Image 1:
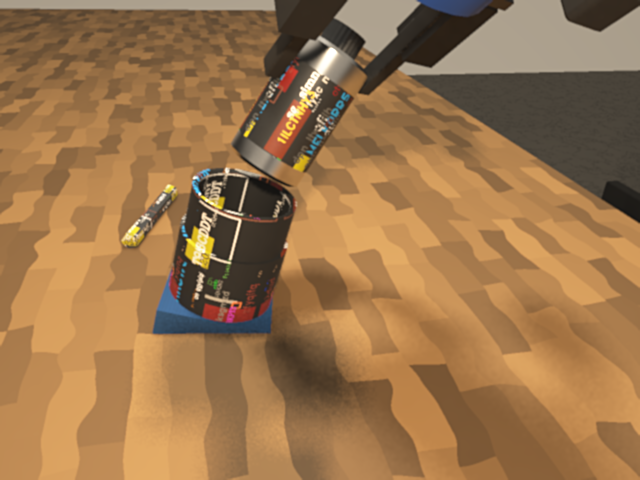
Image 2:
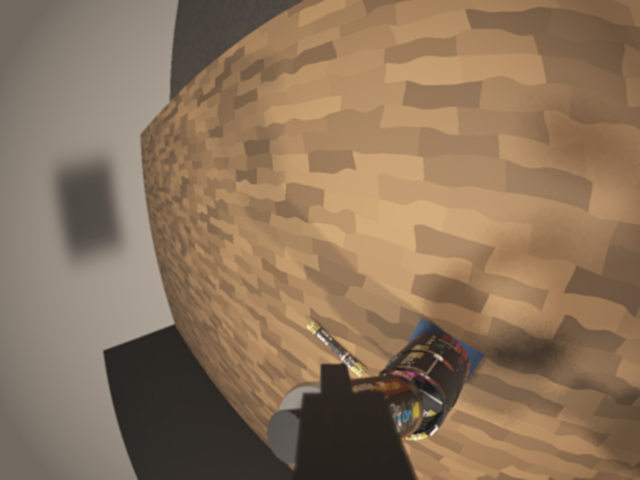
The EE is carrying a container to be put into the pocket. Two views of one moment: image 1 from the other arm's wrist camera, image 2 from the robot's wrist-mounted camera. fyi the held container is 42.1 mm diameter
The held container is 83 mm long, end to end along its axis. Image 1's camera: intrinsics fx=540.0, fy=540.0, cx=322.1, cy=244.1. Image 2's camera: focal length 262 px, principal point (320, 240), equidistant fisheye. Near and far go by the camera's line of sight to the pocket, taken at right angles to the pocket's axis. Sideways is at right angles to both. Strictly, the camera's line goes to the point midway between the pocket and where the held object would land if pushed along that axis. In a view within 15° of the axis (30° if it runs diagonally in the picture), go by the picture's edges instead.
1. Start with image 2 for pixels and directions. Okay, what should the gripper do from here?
Swing the container's back end 12° to the right and 17° away from the viewer, pivoting on its leading end. Move the container 5.3 mm to the right and 5.4 mm away from the viewer. Then slide it straight in.

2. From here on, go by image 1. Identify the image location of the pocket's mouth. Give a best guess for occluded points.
(245, 191)

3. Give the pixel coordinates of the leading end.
(262, 167)

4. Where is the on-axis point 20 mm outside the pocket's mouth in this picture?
(254, 158)

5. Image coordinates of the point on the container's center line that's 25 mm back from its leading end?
(287, 127)

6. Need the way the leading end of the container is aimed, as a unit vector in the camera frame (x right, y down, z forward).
[-0.55, 0.81, 0.21]

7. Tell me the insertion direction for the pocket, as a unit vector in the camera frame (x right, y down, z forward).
[-0.29, 0.84, 0.47]

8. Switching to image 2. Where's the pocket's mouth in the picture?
(403, 406)

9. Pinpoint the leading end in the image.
(391, 407)

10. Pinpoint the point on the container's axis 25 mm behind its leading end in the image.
(370, 415)

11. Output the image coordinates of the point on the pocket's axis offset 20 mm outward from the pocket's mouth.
(389, 422)

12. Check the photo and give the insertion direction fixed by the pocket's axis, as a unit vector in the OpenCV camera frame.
[0.65, 0.00, 0.76]

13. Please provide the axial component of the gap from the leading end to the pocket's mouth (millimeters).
14.4

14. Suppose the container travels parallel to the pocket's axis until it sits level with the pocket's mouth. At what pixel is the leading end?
(401, 396)

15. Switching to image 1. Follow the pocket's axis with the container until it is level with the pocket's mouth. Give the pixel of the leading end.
(256, 190)

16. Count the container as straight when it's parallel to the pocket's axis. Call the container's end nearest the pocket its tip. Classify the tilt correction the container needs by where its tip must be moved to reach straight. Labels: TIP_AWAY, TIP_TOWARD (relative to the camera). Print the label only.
TIP_AWAY

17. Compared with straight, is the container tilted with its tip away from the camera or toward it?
It's tilted with its tip toward the camera.
